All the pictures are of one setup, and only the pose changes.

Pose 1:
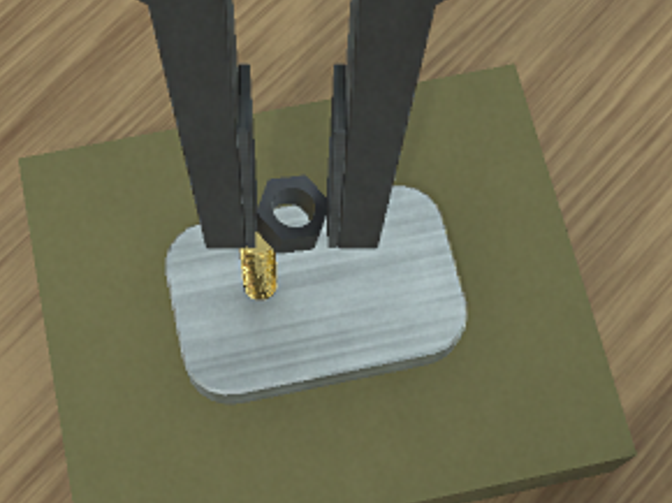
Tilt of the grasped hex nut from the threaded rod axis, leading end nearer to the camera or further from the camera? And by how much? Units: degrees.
Nearer, 1 degree
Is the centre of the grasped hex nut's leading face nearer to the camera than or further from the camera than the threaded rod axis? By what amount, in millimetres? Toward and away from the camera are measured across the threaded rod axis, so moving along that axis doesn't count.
Nearer, 3 mm
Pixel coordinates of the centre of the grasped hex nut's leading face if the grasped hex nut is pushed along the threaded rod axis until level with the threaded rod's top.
(288, 251)

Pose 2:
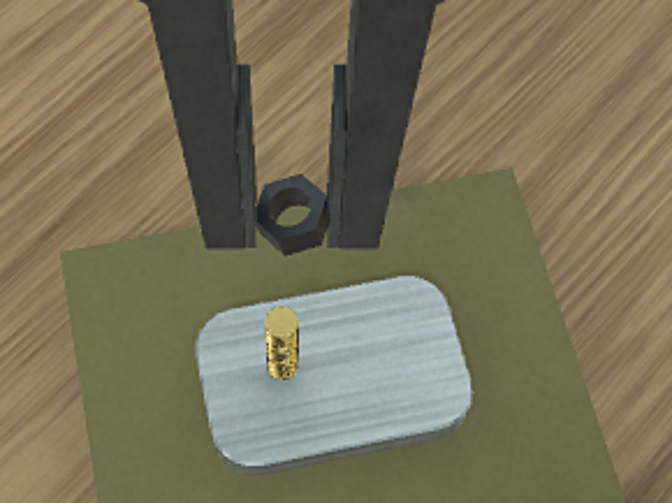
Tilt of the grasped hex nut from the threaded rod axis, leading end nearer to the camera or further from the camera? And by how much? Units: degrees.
Further, 1 degree
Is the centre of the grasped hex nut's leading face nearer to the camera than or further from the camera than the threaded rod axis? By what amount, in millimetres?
Further, 1 mm
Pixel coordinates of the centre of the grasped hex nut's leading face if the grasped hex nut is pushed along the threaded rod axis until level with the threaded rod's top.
(295, 313)

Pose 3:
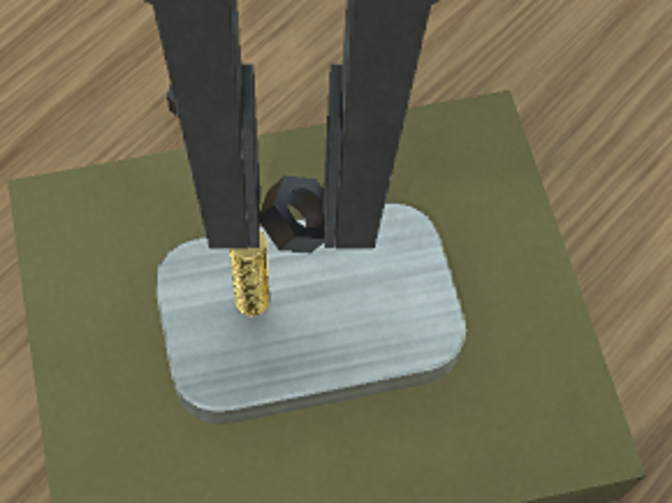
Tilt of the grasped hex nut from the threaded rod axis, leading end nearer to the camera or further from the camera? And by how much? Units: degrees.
Further, 2 degrees
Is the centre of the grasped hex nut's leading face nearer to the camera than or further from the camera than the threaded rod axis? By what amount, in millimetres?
Nearer, 1 mm
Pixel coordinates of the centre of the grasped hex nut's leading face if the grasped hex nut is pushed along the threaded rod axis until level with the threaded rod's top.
(288, 245)

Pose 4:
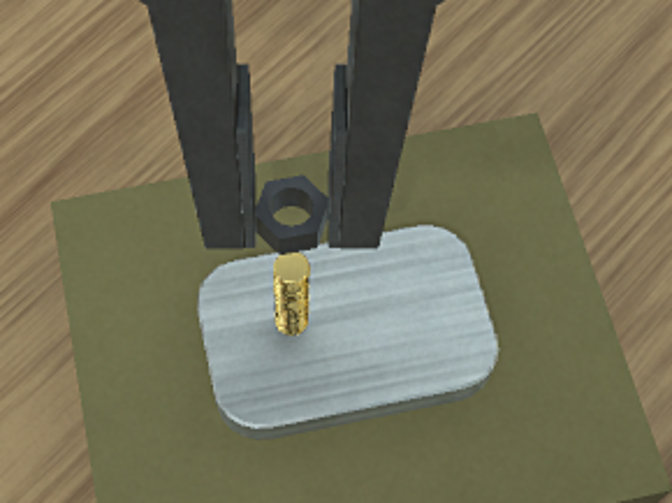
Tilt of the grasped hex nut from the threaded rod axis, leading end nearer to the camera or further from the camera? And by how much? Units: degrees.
0 degrees
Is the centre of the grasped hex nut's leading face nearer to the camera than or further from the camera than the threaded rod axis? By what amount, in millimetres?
0 mm
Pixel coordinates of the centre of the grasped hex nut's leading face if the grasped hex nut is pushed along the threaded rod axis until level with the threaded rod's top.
(291, 266)

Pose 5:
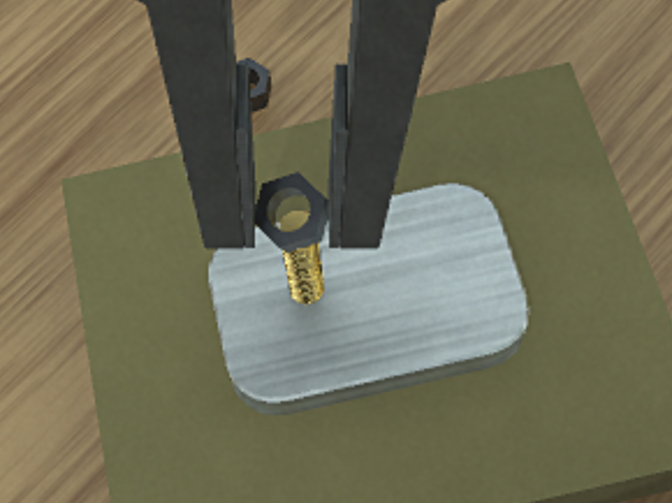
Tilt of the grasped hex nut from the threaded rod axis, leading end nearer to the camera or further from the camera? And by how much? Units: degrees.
Further, 19 degrees
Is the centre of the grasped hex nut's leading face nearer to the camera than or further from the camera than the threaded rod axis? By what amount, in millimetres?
0 mm
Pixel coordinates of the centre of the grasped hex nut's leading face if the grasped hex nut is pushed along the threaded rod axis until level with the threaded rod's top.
(297, 226)

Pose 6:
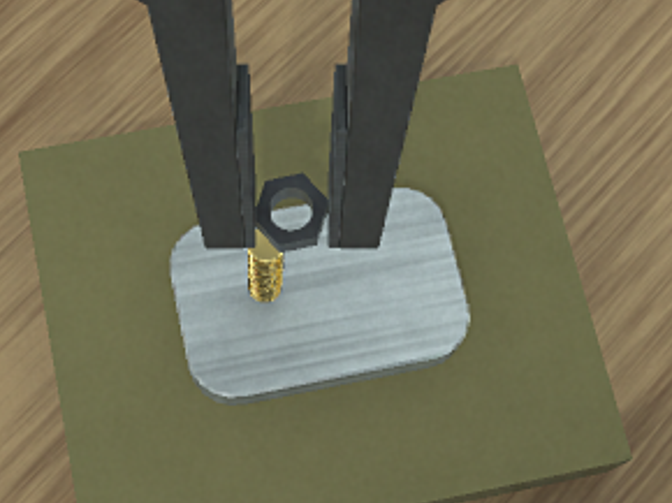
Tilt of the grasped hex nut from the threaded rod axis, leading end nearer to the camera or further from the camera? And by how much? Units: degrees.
Further, 8 degrees
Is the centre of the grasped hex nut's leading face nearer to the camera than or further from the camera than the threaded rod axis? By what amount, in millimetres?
0 mm
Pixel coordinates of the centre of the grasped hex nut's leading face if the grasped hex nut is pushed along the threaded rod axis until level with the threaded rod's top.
(289, 246)

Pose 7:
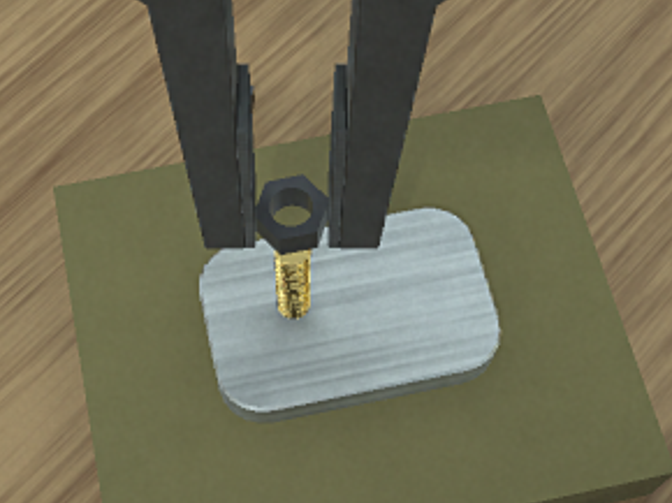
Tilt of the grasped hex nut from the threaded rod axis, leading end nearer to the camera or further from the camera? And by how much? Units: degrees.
Further, 1 degree
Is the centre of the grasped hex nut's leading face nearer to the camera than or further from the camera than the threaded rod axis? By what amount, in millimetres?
Nearer, 2 mm
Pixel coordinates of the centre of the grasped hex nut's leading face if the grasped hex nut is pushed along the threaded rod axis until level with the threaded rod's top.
(293, 261)

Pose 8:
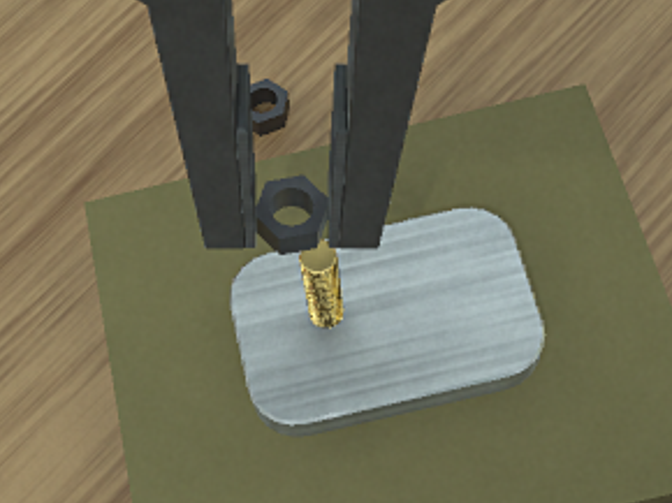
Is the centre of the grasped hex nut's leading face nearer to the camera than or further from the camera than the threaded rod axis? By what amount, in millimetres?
Further, 2 mm
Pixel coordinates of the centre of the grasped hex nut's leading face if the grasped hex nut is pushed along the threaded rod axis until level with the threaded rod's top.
(296, 248)
